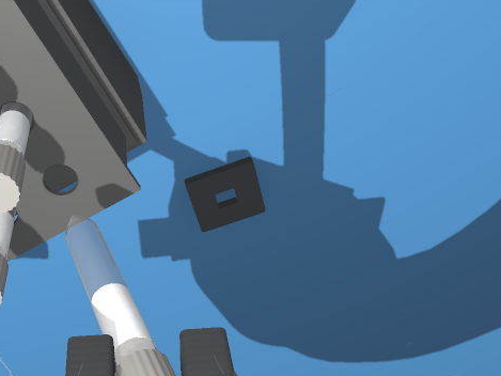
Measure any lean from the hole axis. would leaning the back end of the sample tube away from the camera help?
yes
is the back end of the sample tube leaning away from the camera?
no
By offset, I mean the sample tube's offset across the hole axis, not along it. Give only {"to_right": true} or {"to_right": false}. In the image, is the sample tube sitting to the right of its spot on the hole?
{"to_right": true}
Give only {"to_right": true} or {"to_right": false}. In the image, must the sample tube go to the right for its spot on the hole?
{"to_right": false}
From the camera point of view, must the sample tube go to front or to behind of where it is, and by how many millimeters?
To behind, 4.9 mm
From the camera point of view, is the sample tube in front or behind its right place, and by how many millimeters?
In front, 4.9 mm
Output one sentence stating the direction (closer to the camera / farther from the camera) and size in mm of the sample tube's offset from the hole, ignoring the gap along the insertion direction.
The sample tube is 4.9 mm closer to the camera.
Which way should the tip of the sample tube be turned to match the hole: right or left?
Right
